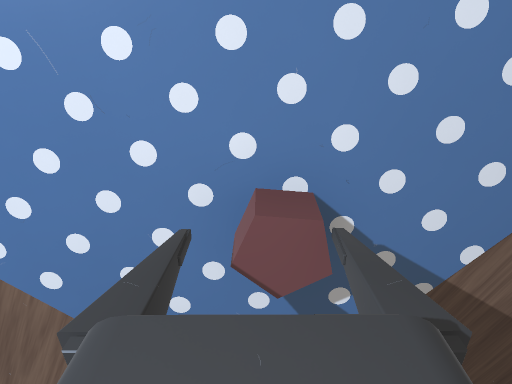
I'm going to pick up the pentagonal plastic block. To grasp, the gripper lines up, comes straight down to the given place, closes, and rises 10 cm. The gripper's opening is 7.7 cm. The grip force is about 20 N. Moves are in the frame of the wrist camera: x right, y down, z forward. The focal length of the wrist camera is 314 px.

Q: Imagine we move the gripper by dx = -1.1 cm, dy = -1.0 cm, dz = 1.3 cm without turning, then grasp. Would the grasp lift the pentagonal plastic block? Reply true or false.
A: false

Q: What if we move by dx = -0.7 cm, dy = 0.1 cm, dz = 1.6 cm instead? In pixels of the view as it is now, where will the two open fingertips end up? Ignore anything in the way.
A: (185, 231) and (313, 230)

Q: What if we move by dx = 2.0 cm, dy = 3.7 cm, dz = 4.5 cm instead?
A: (233, 278) and (344, 277)
